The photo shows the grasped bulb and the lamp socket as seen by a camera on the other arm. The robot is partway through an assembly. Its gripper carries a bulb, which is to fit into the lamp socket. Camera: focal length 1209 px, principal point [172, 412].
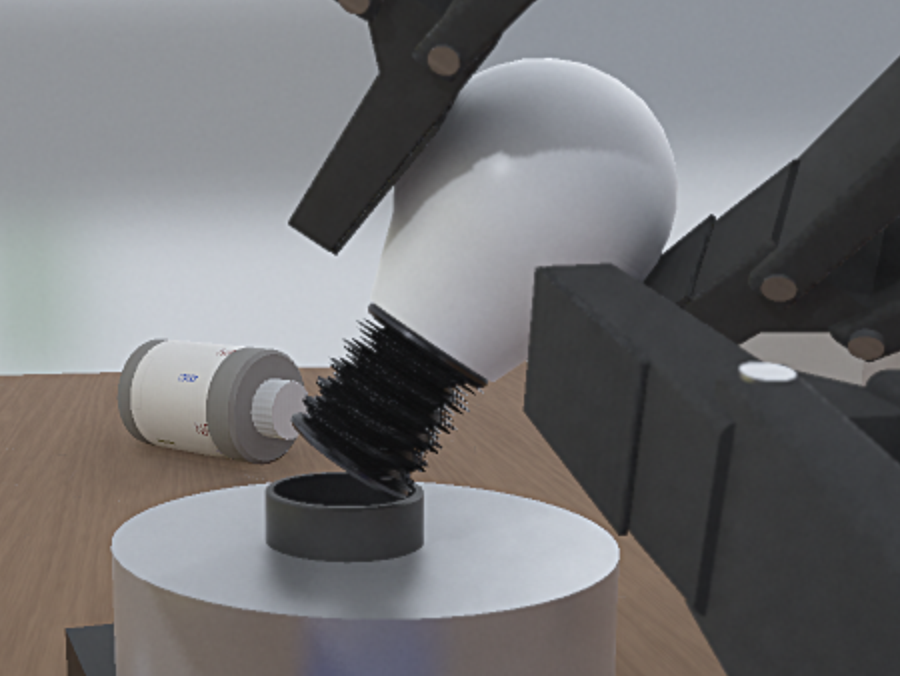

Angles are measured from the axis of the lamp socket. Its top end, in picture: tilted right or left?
right
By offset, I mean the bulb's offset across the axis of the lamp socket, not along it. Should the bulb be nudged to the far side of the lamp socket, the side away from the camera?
Yes
